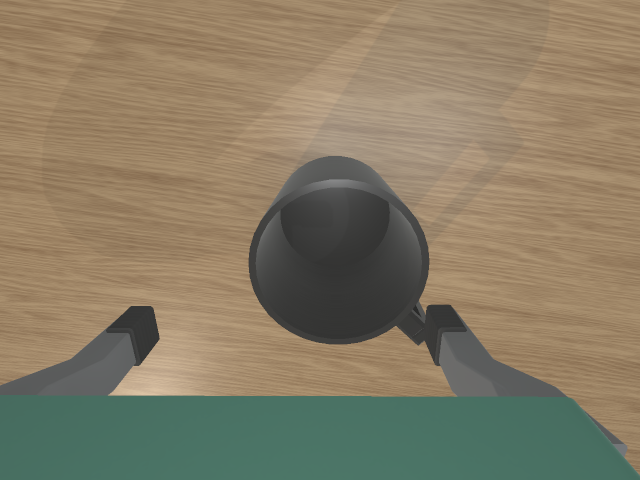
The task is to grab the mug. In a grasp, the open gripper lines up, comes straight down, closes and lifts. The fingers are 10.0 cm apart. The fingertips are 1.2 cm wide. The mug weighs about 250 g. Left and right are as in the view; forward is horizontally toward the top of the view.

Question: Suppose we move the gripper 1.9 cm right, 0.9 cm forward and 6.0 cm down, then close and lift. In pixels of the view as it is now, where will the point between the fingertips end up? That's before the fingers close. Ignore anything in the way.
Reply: (336, 243)

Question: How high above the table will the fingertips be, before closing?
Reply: 7.1 cm

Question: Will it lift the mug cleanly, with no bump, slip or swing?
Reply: Yes.

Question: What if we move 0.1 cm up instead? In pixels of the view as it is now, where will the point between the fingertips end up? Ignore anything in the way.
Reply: (289, 324)

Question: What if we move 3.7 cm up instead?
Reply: (274, 400)

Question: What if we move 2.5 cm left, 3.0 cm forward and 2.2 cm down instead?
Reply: (231, 227)

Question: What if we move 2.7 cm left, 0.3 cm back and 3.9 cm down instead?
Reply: (242, 282)

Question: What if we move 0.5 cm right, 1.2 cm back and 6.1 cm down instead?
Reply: (311, 278)

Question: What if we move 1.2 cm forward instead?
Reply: (288, 294)

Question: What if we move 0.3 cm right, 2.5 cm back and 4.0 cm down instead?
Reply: (306, 320)

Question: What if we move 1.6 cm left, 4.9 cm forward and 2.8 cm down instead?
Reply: (252, 177)
